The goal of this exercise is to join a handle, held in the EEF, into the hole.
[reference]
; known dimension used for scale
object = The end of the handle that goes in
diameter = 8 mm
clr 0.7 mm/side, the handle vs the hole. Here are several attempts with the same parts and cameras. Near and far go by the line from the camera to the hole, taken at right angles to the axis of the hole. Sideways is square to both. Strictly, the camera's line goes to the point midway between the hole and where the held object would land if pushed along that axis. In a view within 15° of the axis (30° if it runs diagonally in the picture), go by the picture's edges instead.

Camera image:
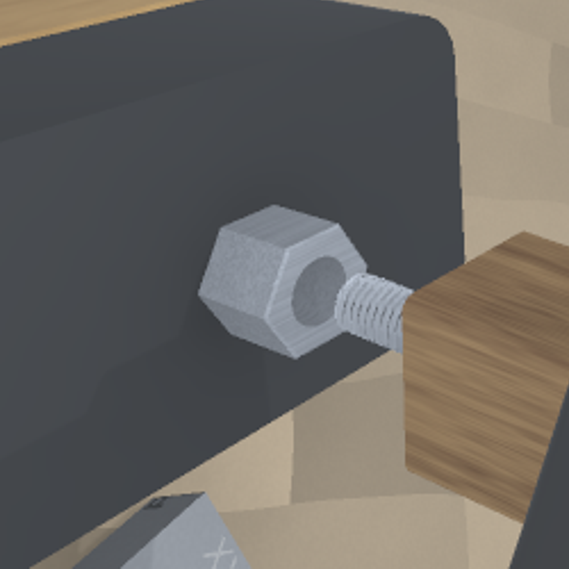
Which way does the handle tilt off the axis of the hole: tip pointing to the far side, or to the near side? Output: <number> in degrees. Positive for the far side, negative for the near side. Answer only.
-1.8
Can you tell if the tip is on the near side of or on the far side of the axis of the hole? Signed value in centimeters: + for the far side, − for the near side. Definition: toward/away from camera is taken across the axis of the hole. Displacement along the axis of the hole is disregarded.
-0.02
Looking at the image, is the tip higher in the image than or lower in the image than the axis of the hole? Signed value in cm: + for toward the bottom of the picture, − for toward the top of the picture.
-0.04
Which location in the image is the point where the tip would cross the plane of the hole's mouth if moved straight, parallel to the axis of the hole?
(319,288)

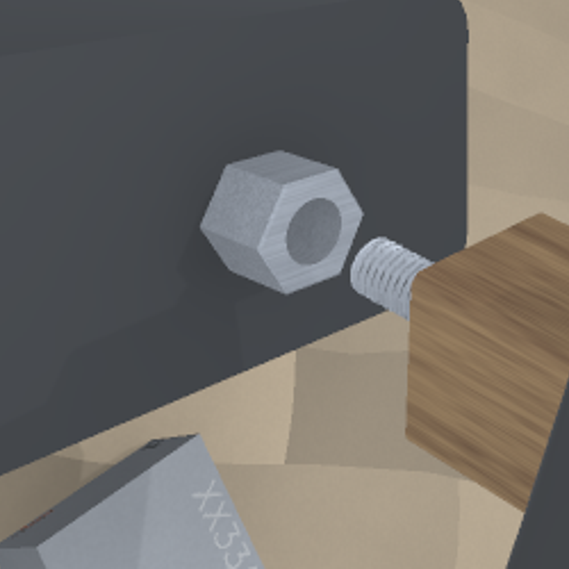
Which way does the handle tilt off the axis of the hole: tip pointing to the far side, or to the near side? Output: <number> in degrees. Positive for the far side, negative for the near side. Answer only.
-3.9
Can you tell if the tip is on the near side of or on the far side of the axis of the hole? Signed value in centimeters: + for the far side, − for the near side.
-0.06
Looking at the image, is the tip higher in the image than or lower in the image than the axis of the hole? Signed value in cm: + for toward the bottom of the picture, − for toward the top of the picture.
0.14
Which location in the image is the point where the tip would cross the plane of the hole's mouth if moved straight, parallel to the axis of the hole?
(307,239)

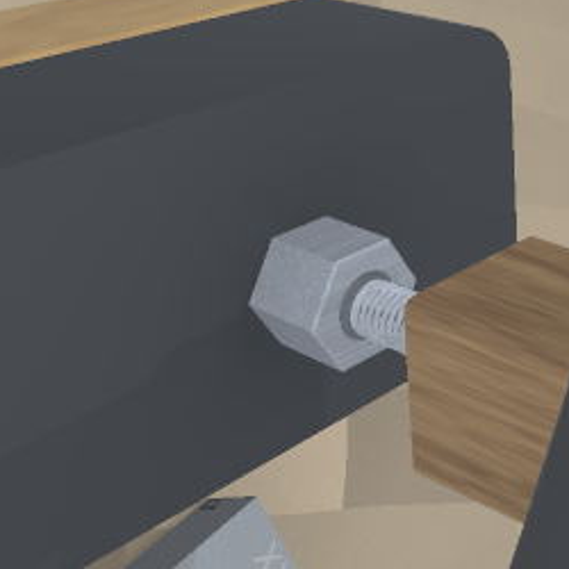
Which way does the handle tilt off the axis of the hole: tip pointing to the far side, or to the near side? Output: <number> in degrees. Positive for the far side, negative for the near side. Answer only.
0.0
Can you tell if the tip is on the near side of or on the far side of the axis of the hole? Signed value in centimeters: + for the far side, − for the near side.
0.00
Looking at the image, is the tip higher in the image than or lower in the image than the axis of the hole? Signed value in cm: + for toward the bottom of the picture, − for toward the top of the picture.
0.00
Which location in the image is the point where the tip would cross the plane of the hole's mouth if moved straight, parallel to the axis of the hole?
(367,305)

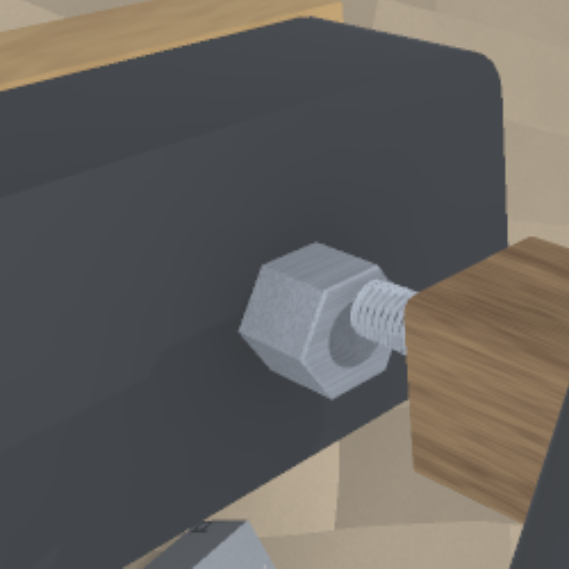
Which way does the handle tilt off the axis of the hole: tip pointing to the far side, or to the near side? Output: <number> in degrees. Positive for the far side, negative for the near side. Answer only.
0.0
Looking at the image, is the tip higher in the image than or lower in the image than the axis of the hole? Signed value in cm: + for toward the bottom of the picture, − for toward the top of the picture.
-0.37
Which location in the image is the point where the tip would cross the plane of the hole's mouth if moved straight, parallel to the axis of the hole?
(364,303)

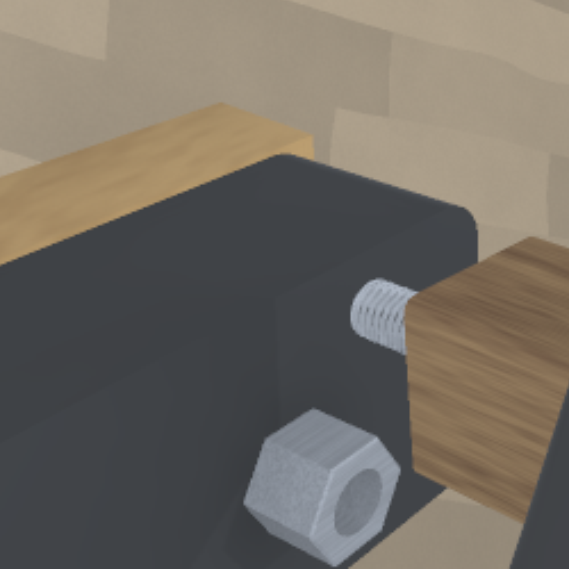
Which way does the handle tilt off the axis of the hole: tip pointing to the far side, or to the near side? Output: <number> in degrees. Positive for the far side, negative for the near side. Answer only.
5.8
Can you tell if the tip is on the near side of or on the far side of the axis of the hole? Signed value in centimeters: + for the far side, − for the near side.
-2.19
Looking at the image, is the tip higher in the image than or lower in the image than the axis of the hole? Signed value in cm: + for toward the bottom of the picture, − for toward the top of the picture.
-2.36
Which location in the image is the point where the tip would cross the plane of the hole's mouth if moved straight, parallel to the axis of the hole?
(349,298)

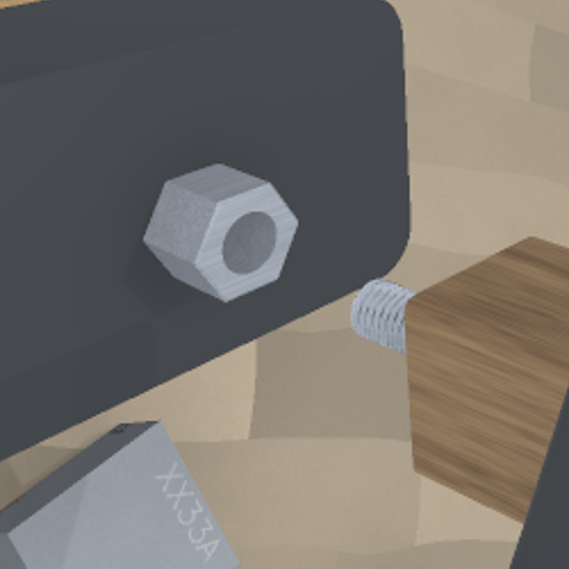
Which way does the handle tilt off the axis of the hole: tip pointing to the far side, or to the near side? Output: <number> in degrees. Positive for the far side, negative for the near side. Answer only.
0.8
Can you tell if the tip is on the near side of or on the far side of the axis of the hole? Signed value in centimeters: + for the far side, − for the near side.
-0.15
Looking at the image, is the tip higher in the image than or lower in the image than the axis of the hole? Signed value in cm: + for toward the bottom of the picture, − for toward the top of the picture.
0.14
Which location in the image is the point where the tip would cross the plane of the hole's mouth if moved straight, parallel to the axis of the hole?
(238,248)

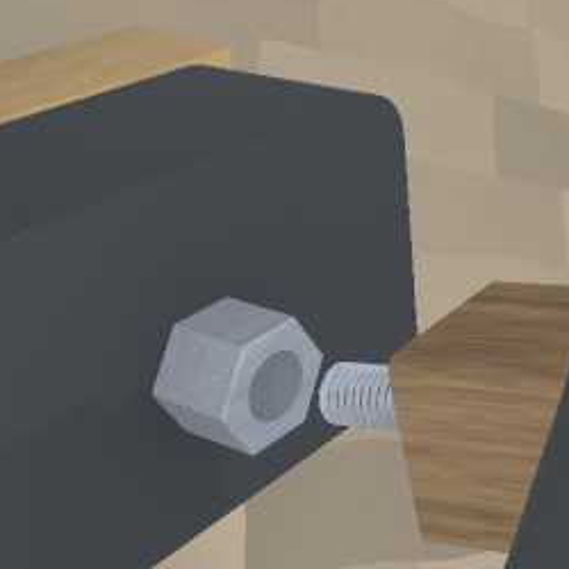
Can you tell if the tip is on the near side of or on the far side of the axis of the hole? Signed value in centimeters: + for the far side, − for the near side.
-0.10
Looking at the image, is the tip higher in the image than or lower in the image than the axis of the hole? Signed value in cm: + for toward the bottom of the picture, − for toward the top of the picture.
-0.17
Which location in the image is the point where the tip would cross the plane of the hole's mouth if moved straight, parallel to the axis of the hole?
(276,372)

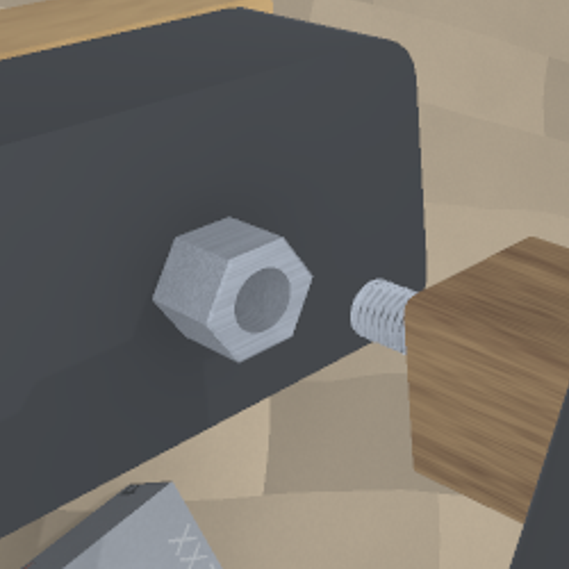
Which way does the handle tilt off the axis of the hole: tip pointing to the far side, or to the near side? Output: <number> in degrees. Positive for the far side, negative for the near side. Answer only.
0.0
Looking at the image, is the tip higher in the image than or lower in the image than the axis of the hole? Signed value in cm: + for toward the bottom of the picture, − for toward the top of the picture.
-0.47
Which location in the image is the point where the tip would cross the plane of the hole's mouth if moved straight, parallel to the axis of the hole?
(271,265)
